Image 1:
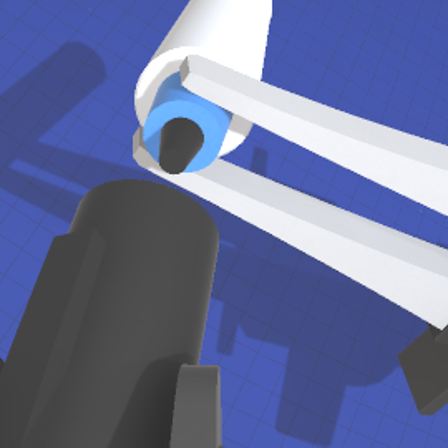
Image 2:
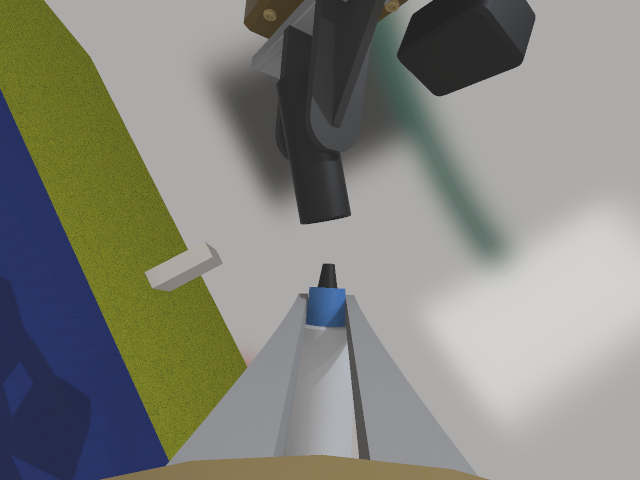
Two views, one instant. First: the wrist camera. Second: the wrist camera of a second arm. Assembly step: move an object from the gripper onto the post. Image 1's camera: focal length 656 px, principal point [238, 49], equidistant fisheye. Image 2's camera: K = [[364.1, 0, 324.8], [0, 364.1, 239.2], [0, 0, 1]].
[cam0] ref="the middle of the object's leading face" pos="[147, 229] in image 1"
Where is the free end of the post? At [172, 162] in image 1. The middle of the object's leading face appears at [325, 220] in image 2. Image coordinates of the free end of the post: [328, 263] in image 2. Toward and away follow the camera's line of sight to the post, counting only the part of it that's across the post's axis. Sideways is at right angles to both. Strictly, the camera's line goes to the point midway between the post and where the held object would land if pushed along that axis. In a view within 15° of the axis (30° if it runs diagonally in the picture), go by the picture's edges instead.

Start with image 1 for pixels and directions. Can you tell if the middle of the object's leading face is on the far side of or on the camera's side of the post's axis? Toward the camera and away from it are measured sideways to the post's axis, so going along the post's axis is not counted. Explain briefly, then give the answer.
Image 1: leading end at [147, 229], post at [172, 162]
Image 2: leading end at [325, 220], post at [328, 263]
Let g be the gap along the axis, d the offset away from image 1's camera, and s the offset to the right in image 1
s ≈ 0.1 mm
In image 1 it looks 9.3 mm out along the axis: 0.49 g + 0.87 d = 9.3
In image 2 it looks 15.5 mm out along the axis: 1.0 g + 0.01 d + 0.05 s = 15.5
Solving: g = 15.5 mm, d = 2.0 mm
So: far side

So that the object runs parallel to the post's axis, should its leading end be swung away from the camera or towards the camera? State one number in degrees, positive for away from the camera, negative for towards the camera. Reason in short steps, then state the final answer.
If it were straight, the object would be seen about 36° from end-on
It's seen about 50° from end-on
Its tail end leans 50 - 36 = 14° away from the camera, so its leading end points towards the camera
So: +14
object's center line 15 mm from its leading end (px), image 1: [120, 327]
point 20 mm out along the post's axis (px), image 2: [331, 208]
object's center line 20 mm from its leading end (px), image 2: [316, 165]
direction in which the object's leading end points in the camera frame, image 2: [0.17, 0.98, 0.00]
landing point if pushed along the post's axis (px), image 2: [323, 263]
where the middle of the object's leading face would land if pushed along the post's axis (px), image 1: [169, 172]

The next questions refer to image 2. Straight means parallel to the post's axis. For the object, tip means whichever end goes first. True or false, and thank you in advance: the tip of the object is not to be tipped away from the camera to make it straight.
True

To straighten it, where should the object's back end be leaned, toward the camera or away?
It should be leaned away from the camera.

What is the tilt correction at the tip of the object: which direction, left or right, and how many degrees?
Left, 13°

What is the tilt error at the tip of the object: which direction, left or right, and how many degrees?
Right, 13°
